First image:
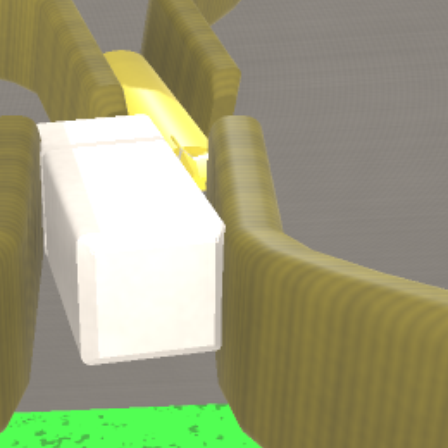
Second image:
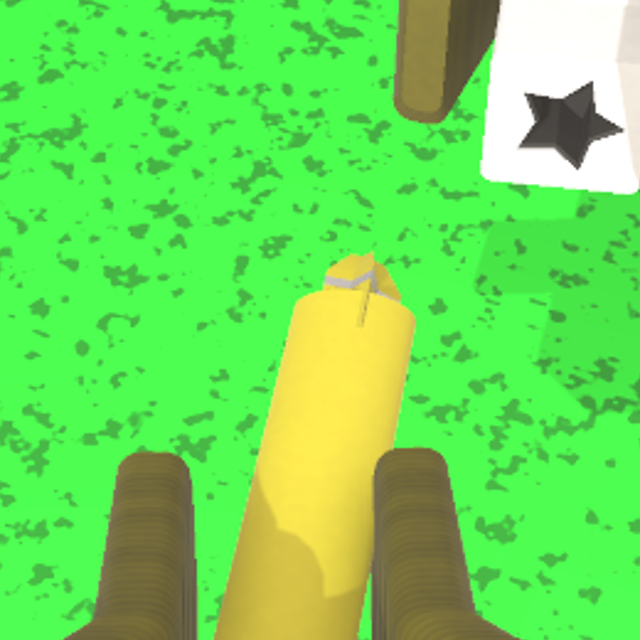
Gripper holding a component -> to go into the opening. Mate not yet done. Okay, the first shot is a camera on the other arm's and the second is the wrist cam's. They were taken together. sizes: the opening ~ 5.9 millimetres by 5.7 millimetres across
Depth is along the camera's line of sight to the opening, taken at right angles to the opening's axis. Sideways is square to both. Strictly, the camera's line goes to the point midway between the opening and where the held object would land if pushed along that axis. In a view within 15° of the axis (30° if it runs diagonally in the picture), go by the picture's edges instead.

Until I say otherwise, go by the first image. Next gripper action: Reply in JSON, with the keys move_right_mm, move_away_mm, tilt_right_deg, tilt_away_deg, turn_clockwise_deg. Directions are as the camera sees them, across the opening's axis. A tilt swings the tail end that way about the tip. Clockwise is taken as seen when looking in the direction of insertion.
{"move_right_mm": -7.3, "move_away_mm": -9.8, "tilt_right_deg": 0, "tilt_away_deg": 0, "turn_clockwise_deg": 0}

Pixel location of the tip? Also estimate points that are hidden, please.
(198, 184)

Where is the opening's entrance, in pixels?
(93, 173)

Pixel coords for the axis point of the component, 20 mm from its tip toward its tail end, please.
(152, 118)

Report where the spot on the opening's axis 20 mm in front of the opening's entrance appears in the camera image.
(58, 103)

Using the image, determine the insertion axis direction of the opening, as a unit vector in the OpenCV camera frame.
[0.17, 0.37, -0.91]

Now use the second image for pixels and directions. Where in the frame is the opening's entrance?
(567, 125)

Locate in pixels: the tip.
(366, 264)

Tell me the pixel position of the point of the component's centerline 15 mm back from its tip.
(327, 445)

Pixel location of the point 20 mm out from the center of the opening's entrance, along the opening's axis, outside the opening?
(541, 358)

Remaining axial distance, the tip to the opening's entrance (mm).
8.4 mm

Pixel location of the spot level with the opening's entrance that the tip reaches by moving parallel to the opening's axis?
(384, 175)

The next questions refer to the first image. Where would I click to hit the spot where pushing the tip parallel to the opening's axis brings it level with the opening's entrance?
(222, 219)

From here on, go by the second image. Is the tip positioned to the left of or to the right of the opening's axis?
left

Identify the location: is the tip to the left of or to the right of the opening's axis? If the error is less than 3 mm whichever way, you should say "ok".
left
